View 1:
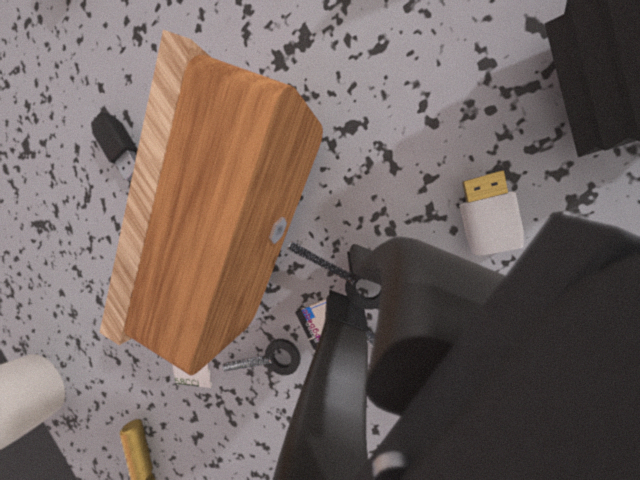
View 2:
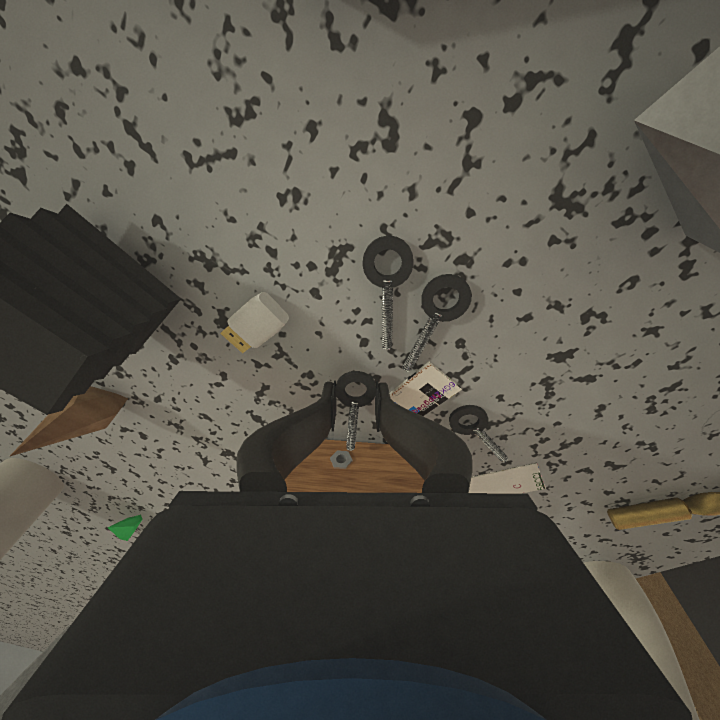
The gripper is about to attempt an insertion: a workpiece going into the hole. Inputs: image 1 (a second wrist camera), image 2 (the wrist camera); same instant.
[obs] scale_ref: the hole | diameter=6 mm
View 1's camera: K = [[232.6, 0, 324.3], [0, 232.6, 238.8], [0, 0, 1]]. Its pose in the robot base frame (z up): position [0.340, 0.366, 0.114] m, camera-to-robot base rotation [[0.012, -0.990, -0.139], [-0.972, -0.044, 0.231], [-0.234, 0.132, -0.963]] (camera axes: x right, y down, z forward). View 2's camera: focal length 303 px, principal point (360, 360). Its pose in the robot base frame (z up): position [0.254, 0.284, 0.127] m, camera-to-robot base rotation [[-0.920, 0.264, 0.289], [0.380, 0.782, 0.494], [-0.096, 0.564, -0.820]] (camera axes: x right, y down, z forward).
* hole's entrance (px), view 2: (341, 458)
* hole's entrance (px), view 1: (279, 231)
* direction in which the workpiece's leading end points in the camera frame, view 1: [-0.88, -0.47, 0.06]
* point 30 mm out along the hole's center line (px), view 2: (338, 421)
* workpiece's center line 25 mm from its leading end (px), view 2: (353, 413)
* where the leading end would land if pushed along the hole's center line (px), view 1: (279, 240)
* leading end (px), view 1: (289, 245)
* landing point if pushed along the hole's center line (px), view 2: (350, 454)
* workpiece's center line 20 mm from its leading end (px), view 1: (327, 265)
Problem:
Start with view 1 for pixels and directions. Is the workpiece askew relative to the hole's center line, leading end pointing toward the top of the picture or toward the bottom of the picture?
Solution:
up
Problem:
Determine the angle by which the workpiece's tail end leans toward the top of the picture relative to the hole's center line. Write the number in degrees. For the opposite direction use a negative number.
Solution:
-3
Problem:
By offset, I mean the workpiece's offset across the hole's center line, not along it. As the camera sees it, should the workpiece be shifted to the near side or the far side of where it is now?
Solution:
the near side
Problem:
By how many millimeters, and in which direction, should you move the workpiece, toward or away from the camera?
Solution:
5.0 mm toward the camera
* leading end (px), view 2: (350, 447)
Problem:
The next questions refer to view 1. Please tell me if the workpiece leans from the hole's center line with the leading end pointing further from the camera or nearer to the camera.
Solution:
nearer
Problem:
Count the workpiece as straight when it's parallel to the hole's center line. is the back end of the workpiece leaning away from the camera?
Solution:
yes
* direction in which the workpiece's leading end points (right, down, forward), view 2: [-0.08, 0.87, 0.50]
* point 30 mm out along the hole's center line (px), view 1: (340, 260)
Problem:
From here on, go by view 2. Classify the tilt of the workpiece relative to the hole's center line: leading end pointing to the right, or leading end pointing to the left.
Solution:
left
